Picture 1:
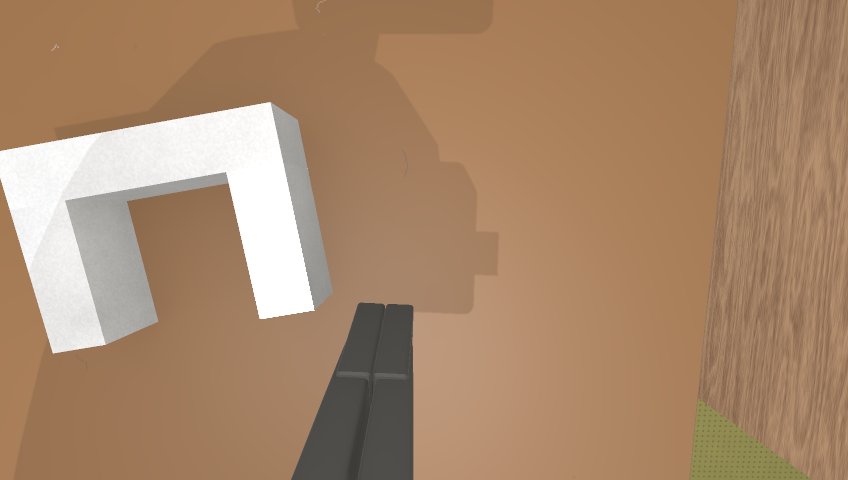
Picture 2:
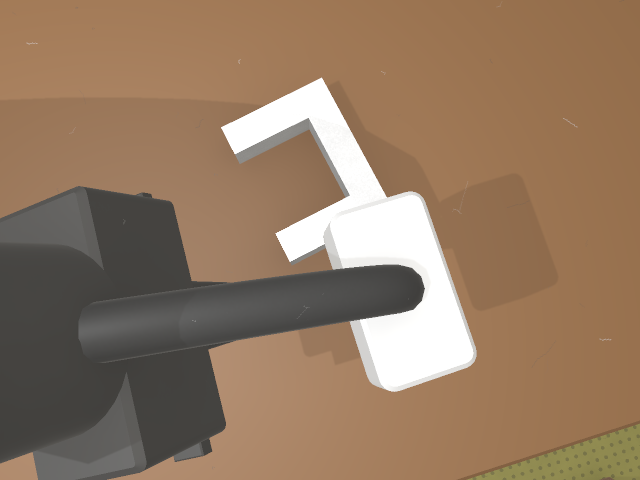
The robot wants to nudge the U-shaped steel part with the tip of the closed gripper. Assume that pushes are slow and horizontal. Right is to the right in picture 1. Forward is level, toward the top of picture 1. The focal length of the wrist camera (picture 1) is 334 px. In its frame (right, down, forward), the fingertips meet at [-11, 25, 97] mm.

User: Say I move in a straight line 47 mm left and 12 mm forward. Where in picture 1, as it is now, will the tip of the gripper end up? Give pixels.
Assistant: [223, 286]

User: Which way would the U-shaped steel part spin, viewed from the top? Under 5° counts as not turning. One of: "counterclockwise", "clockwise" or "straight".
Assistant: clockwise
